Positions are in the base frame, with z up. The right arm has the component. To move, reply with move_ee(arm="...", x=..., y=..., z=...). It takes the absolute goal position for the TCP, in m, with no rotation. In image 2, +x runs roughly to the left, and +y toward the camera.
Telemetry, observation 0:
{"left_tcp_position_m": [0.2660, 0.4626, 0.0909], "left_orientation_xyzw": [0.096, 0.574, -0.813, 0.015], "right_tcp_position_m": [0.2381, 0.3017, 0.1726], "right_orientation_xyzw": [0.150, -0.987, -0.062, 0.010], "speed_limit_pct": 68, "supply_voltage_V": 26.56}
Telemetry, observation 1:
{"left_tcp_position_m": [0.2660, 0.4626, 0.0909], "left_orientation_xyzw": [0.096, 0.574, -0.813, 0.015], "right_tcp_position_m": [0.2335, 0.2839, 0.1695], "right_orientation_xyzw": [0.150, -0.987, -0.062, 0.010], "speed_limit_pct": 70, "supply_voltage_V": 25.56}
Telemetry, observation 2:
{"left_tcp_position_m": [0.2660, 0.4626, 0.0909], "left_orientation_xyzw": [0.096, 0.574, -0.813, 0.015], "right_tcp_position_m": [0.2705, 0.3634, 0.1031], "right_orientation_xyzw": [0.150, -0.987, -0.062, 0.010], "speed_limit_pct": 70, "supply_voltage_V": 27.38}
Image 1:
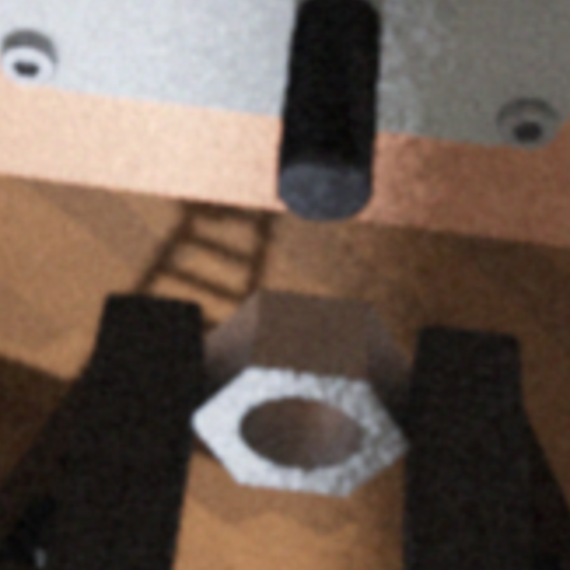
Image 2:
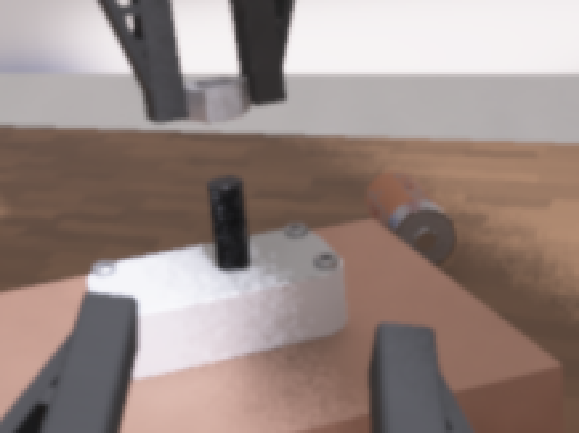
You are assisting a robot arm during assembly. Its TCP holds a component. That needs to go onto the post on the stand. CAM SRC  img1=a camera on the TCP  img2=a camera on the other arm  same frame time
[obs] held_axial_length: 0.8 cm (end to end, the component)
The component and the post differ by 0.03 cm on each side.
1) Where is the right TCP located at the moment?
[0.2705, 0.3634, 0.1031]

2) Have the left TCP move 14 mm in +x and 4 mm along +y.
move_ee(arm="left", x=0.2800, y=0.4666, z=0.0909)

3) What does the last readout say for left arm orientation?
[0.096, 0.574, -0.813, 0.015]
